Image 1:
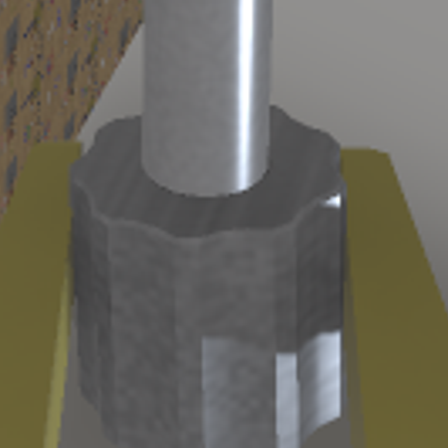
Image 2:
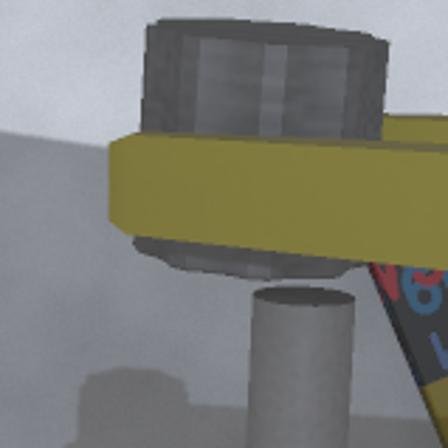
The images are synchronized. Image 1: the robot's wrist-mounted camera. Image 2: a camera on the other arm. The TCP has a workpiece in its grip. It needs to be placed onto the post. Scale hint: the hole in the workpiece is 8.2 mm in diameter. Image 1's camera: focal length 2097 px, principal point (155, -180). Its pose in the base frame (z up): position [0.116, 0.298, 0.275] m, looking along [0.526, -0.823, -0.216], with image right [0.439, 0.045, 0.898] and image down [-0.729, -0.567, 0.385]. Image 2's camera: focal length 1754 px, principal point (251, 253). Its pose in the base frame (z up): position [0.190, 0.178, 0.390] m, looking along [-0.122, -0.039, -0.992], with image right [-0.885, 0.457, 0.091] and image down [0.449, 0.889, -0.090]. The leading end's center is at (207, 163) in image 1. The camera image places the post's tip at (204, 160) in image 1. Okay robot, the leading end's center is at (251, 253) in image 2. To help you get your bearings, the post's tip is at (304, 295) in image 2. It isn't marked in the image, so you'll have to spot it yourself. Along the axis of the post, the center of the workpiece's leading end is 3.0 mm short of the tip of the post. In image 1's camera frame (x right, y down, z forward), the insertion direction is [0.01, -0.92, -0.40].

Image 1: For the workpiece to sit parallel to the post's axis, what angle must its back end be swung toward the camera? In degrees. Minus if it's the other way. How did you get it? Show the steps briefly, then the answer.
Leading end at (207, 163)
10 mm back along its center line: (211, 295)
If it were straight, that would be at (205, 291)
The difference has a component of 3.9 px toward the camera
At about 9.1 px/mm, that's 3.9 / 9.1 = 0.4 mm
Its back end leans asin(0.4 / 10) = 2° that way, so its leading end points away from the camera
Answer: -2
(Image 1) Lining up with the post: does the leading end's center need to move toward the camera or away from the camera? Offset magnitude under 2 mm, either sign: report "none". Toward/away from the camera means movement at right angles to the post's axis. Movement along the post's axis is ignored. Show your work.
Image 1: leading end at (207, 163), post at (204, 160)
Image 2: leading end at (251, 253), post at (304, 295)
Let g be the gap along the axis, d the offset away from image 1's camera, and s the offset to the right in image 1
s ≈ 0.2 mm
In image 1 it looks 0.2 mm out along the axis: 0.84 g - 0.54 d = 0.2
In image 2 it looks -4.2 mm across the axis (right is positive): -0.98 d - 0.22 s = -4.2
Solving: g = 3.0 mm, d = 4.2 mm
Answer: Toward
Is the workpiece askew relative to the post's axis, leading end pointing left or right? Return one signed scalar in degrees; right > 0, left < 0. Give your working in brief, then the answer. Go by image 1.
Leading end at (207, 163)
10 mm back along its center line: (211, 295)
If it were straight, that would be at (205, 291)
The difference has a component of 6.3 px right
At about 14.91 px/mm, that's 6.3 / 14.91 = 0.4 mm
Its back end leans asin(0.4 / 10) = 2° that way, so its leading end points left
Answer: -2
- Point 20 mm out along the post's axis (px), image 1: (200, 418)
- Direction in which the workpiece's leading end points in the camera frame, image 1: [-0.03, -0.93, -0.36]
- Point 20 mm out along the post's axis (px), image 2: (316, 33)
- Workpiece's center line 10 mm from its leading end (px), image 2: (260, 124)
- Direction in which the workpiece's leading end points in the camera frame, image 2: [-0.07, 0.97, 0.22]
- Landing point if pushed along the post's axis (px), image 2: (249, 291)
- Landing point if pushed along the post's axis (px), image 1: (208, 124)
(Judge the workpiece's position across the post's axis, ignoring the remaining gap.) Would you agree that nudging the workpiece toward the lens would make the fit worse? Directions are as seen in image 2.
No
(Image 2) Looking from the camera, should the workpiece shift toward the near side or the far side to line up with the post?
Near side
